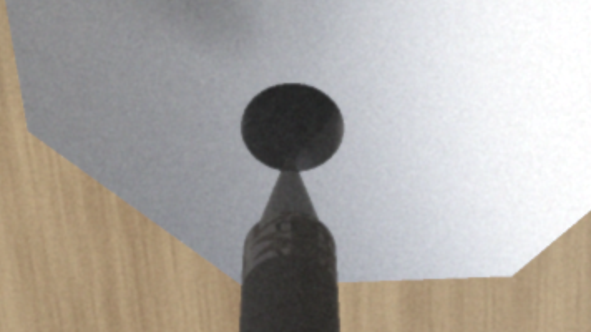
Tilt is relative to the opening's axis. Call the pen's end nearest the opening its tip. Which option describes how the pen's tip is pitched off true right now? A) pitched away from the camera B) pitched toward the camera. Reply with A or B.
A
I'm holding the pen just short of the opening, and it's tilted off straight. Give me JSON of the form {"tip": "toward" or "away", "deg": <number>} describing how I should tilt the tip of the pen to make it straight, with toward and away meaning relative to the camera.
{"tip": "toward", "deg": 2}
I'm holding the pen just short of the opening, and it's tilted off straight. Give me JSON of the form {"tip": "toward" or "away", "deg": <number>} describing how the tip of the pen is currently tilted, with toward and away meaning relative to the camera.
{"tip": "away", "deg": 2}
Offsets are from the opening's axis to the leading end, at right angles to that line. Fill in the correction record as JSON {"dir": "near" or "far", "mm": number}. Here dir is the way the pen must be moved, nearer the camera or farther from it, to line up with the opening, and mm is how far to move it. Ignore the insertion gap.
{"dir": "far", "mm": 3.2}
